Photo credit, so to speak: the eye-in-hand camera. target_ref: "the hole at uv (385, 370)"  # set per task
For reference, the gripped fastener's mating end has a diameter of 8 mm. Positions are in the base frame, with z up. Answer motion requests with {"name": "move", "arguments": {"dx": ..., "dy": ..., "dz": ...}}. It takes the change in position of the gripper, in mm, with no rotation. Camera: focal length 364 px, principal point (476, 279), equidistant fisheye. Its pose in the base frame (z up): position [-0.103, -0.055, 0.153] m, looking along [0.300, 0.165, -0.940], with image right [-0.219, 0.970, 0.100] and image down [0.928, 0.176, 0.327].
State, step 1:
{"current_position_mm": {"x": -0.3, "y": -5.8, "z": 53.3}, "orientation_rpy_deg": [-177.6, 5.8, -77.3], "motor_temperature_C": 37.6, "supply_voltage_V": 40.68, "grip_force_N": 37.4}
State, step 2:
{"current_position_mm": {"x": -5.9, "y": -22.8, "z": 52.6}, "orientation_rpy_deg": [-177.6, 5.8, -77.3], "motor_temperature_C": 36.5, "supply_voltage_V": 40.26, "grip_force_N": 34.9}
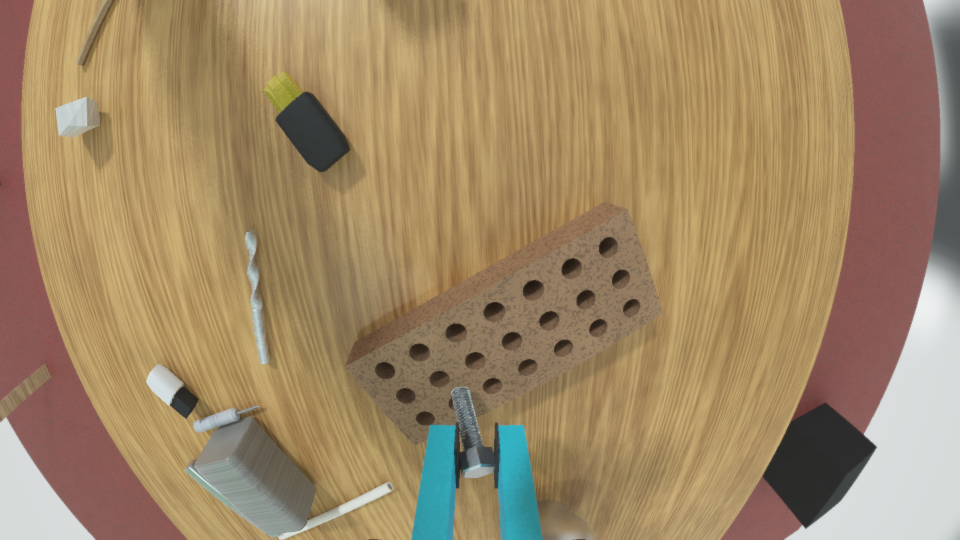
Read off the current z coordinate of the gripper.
52.6 mm
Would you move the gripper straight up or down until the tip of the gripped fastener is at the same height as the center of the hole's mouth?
{"name": "move", "arguments": {"dx": 0.0, "dy": 0.0, "dz": -7.8}}
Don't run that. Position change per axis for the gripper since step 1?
{"x": -5.6, "y": -17.0, "z": -0.7}
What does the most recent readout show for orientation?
[-177.6, 5.8, -77.3]
